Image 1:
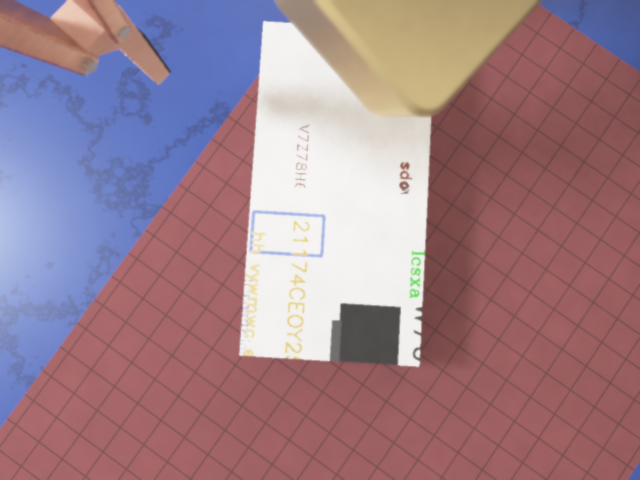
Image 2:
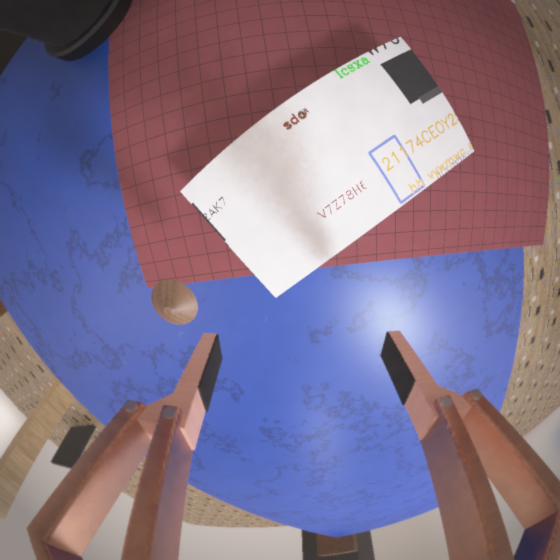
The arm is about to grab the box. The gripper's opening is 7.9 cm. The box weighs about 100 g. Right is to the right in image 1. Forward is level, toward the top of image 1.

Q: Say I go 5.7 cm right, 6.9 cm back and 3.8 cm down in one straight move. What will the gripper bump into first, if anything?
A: Nothing
